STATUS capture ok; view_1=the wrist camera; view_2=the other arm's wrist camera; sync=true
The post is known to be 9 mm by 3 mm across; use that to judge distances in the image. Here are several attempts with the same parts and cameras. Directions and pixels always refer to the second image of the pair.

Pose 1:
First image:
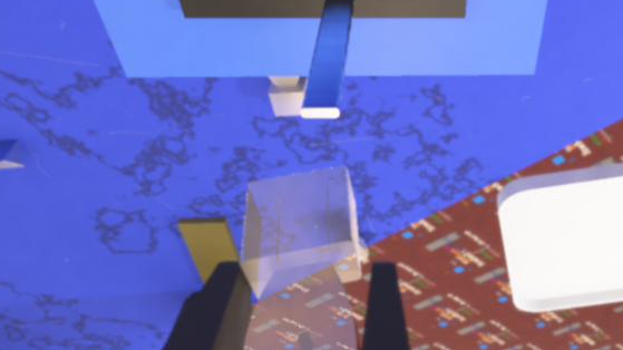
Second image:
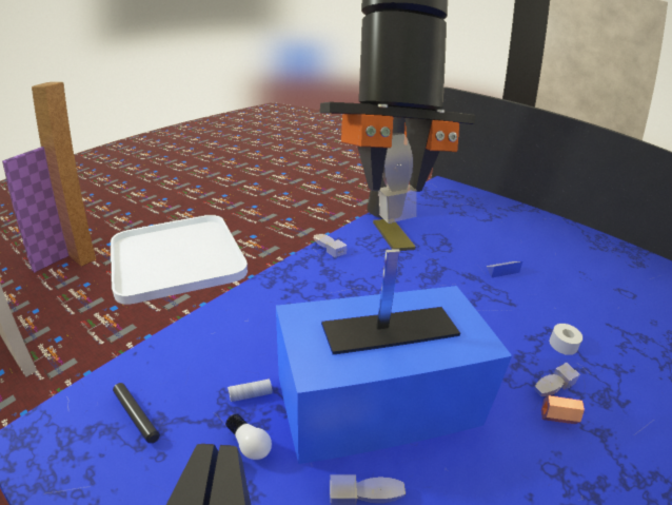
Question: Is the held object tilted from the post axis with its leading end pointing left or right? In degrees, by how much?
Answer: Right, 8 degrees
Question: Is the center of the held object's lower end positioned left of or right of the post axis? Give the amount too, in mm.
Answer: Right, 0.7 mm
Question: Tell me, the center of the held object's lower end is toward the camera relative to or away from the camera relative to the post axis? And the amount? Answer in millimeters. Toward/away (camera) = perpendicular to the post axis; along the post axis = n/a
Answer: Toward, 1.9 mm
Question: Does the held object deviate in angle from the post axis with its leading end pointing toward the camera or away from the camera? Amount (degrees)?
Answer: Away, 3 degrees
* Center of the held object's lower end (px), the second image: (398, 215)

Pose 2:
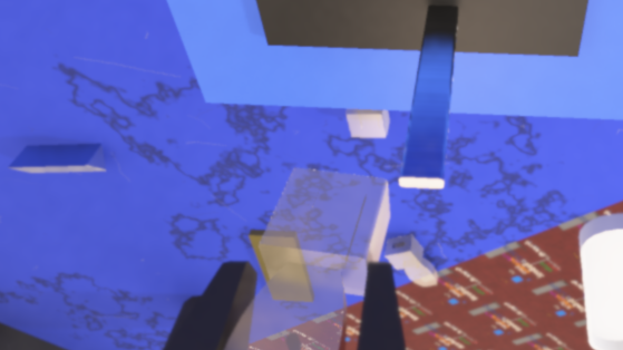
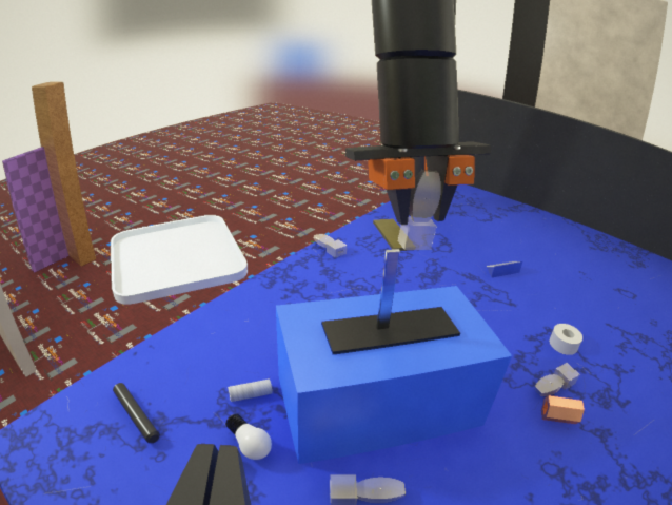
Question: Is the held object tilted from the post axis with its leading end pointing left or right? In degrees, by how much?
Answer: Left, 4 degrees
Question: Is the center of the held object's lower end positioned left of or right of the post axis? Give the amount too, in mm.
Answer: Right, 13.2 mm
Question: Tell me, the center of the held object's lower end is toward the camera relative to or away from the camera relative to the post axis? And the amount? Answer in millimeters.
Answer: Away, 9.9 mm
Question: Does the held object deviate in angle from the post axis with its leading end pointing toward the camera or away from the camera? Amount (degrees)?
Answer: Toward, 2 degrees
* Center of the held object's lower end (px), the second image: (414, 245)
